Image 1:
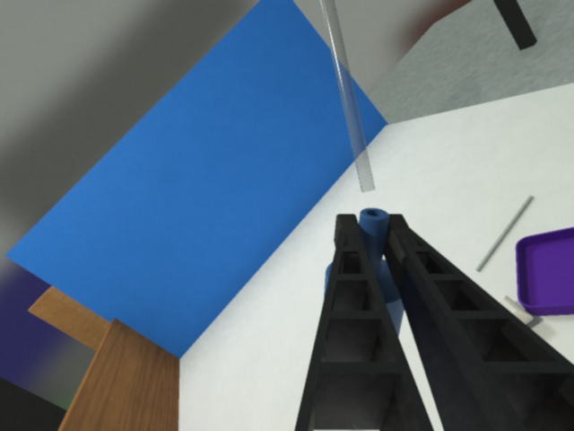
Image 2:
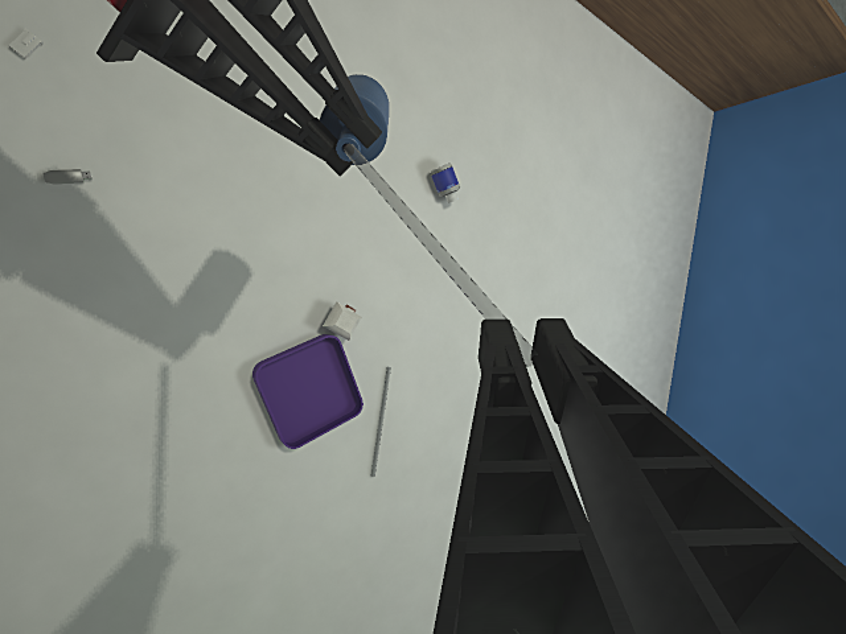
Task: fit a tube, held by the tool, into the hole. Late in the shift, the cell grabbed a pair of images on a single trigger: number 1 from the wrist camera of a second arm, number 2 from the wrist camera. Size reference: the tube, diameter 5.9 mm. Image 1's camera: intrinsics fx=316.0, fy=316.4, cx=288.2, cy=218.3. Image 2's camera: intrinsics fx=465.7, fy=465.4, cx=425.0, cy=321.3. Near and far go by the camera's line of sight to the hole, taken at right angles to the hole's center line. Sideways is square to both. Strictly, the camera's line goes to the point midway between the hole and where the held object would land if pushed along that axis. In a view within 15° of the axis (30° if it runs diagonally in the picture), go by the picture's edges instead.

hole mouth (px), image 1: [374, 213]
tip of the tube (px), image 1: [368, 191]
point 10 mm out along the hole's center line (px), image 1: [377, 192]
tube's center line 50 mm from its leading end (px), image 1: [343, 77]
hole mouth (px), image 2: [347, 149]
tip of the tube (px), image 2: [349, 149]
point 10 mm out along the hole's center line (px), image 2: [346, 156]
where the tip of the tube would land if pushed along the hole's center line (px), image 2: [351, 142]
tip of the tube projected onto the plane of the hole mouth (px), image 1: [365, 214]
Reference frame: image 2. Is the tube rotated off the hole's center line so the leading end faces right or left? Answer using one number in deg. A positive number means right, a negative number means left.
-29
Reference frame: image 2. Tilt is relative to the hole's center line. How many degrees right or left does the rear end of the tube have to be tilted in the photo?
29° left.
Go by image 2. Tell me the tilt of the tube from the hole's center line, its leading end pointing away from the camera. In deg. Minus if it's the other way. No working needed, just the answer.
0
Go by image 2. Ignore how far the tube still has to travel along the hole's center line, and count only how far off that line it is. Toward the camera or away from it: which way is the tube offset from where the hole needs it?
Toward
